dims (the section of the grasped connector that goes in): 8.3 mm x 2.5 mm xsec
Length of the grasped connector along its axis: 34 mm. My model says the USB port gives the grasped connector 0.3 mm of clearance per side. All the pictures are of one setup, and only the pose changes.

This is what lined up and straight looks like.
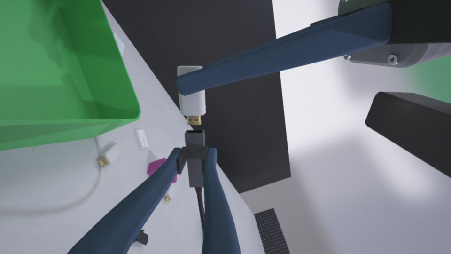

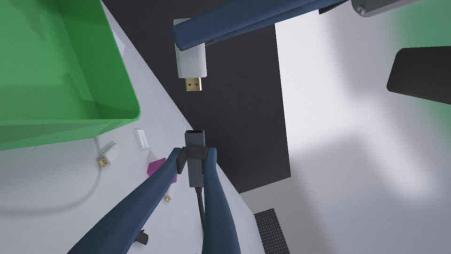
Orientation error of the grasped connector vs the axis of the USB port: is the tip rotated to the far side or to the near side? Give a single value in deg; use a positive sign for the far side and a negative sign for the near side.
-5

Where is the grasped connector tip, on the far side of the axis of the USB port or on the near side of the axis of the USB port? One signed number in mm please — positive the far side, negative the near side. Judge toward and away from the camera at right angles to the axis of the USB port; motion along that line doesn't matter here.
-4.9

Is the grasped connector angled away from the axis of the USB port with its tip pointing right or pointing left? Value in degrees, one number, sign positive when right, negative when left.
1
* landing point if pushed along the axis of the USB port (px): [197, 134]

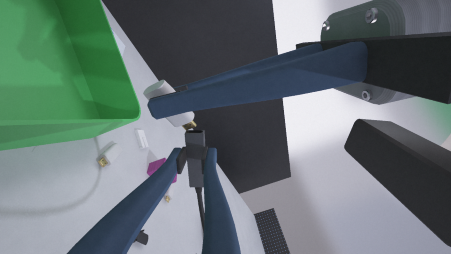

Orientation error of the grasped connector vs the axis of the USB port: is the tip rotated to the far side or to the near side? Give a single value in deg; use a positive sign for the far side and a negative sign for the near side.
19

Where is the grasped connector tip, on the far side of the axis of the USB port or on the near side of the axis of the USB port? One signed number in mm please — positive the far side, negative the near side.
2.3

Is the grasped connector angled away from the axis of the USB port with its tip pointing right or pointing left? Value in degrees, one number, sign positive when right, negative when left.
30
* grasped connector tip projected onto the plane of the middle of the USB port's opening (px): [191, 130]

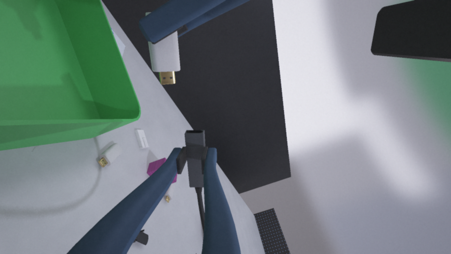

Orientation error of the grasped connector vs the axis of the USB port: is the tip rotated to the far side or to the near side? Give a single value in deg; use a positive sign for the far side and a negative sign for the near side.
0

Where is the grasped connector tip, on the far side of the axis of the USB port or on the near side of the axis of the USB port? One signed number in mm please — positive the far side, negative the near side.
3.8

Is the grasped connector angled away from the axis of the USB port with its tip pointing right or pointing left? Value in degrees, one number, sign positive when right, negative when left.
0
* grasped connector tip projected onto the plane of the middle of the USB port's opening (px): [173, 131]

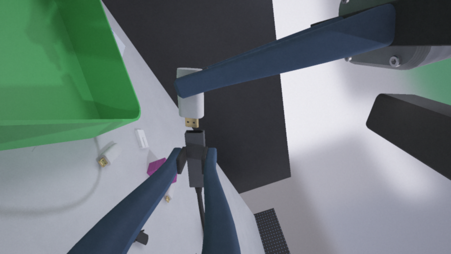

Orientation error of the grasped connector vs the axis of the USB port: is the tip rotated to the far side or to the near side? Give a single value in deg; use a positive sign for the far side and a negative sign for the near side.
1

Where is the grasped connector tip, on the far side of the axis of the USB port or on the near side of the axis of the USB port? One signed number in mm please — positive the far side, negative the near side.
-1.0

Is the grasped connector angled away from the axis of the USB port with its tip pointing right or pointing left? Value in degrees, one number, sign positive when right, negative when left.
-2
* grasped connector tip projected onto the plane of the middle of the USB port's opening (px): [192, 132]

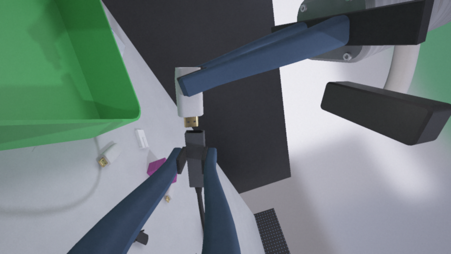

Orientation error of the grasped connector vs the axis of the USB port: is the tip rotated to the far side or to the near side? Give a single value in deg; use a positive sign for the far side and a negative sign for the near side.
-4

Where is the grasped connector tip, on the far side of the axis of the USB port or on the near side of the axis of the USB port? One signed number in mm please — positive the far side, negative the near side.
-2.2

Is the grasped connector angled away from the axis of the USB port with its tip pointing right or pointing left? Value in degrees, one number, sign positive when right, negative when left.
-1
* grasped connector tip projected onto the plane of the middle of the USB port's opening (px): [191, 133]
